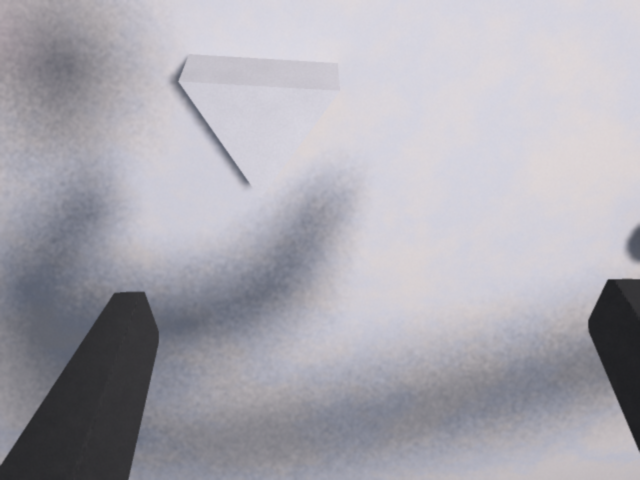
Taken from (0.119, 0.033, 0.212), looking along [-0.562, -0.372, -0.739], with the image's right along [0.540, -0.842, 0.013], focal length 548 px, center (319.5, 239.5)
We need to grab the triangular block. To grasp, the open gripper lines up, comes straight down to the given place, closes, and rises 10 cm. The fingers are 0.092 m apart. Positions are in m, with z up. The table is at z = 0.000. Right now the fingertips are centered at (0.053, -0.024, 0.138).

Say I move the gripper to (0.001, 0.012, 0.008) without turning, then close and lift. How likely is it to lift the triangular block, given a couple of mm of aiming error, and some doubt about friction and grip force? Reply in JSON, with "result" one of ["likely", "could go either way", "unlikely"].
{"result": "unlikely"}

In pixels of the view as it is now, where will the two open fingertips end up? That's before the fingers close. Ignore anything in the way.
(91, 110) and (314, 103)
